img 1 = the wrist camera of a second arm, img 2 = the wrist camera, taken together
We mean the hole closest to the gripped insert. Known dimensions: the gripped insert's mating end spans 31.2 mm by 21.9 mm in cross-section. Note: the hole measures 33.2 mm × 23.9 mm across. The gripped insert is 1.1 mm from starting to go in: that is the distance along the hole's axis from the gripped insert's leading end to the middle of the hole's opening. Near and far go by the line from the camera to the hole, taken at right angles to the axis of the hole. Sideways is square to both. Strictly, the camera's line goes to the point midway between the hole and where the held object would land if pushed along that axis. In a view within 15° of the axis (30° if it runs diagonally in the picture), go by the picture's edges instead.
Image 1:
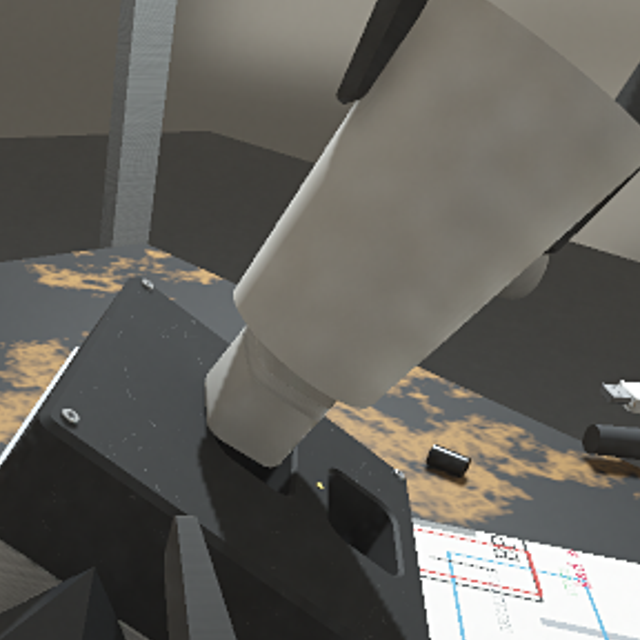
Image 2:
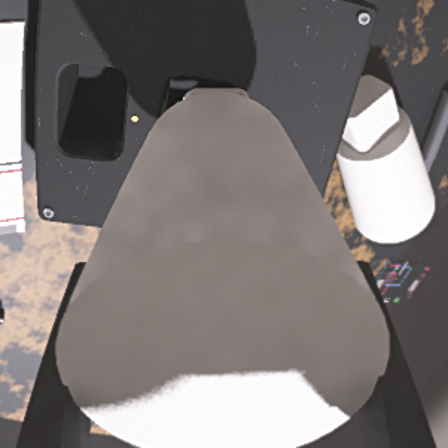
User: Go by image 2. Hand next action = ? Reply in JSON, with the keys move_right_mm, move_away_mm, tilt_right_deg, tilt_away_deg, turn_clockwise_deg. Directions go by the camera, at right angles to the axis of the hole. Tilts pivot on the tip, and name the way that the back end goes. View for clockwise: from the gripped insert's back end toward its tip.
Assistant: {"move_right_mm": -7.4, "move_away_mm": -0.6, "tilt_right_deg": -1, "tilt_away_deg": -2, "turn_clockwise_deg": 9}
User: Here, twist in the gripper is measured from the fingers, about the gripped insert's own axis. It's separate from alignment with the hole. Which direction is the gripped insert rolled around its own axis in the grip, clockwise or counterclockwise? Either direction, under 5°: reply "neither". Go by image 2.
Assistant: neither
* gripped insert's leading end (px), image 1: (238, 422)
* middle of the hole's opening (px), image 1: (258, 441)
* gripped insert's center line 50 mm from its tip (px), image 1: (371, 265)
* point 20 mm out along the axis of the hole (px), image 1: (309, 386)
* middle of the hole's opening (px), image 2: (195, 126)
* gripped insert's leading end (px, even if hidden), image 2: (216, 130)
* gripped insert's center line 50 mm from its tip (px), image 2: (218, 213)
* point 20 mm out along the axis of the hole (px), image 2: (191, 150)
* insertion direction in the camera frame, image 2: [-0.08, -0.59, 0.80]
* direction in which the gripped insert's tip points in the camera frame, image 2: [-0.09, -0.62, 0.78]
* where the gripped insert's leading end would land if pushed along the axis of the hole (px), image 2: (216, 129)
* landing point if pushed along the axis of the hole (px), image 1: (235, 424)
